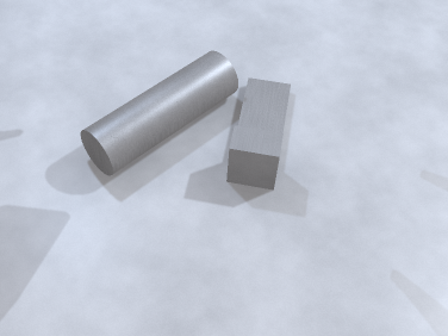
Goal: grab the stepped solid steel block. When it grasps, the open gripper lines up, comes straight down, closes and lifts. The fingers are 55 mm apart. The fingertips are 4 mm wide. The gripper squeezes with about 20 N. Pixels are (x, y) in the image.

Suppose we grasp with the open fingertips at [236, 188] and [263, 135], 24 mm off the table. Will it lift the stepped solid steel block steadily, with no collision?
Yes.
